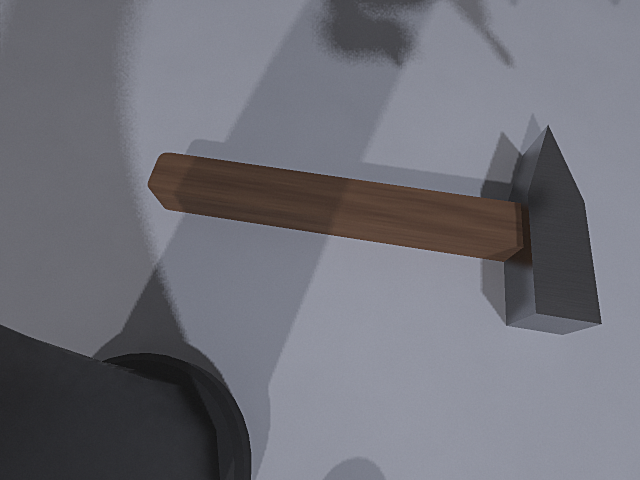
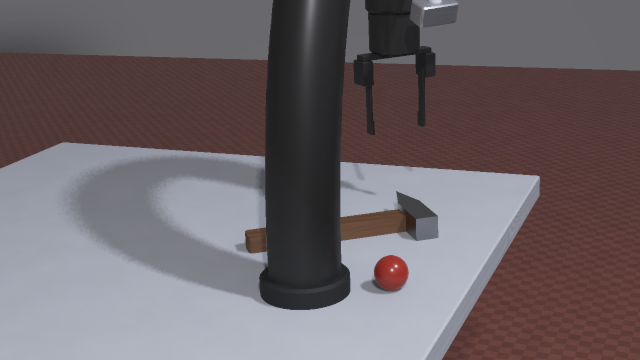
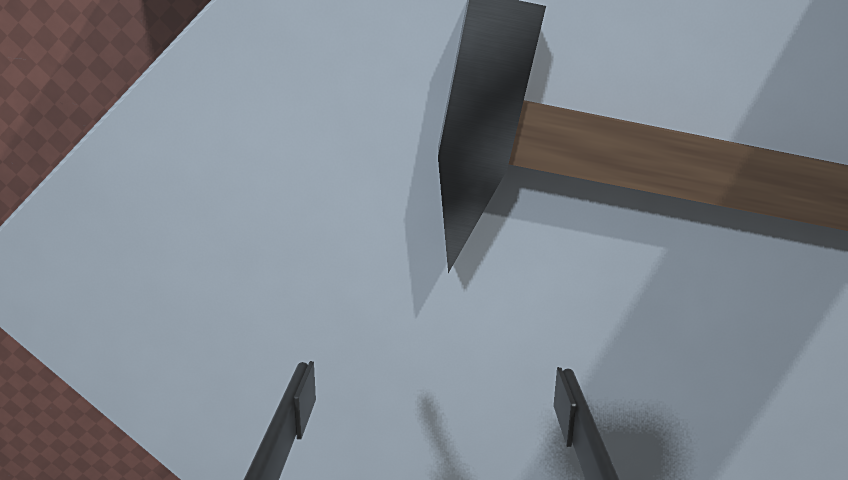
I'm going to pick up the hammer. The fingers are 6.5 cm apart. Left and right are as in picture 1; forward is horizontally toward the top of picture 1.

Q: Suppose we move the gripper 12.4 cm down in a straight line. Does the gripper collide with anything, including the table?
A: Yes
